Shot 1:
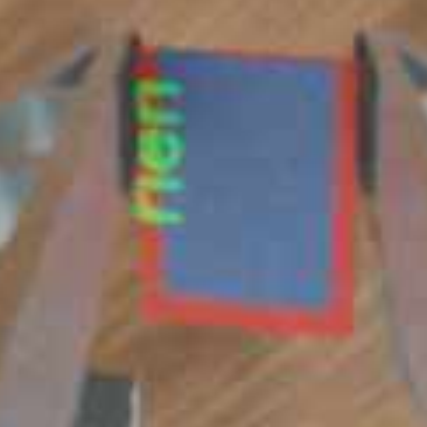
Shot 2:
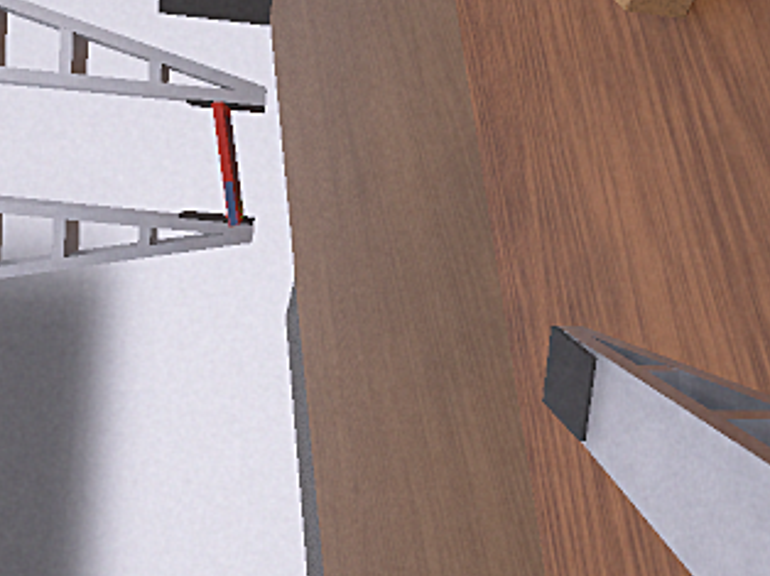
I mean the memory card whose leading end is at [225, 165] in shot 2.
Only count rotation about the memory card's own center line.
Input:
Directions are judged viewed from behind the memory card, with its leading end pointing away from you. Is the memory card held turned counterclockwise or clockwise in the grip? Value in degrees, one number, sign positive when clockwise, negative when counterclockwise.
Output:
13.0
